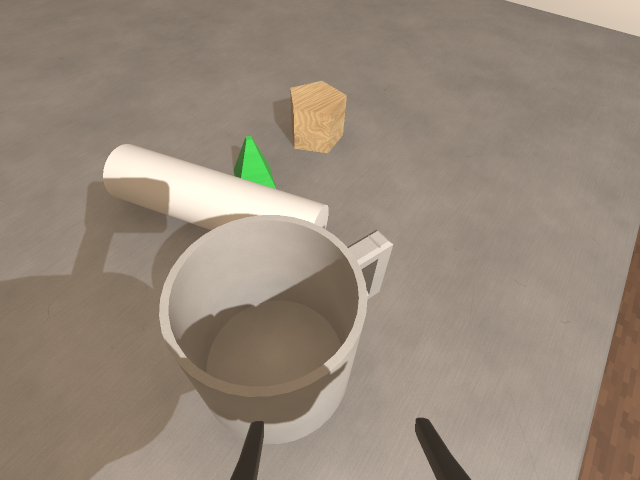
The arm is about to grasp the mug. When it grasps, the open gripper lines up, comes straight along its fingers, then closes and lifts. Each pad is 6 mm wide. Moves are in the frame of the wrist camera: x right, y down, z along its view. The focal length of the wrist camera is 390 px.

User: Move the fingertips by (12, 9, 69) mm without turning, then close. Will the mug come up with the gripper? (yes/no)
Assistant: no

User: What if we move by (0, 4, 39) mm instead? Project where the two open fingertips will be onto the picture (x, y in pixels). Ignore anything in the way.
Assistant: (279, 388) and (389, 386)
